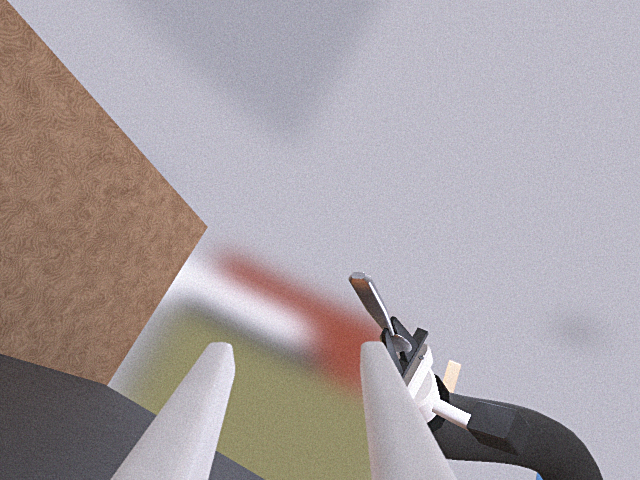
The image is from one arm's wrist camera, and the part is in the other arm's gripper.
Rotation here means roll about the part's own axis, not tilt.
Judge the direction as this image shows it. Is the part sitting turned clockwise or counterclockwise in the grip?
Counterclockwise
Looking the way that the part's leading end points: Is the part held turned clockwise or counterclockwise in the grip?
Clockwise
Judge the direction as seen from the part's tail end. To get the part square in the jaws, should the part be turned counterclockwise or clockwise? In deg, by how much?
16° counterclockwise
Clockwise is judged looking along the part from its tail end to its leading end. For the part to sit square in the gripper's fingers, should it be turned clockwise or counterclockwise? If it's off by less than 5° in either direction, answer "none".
Counterclockwise
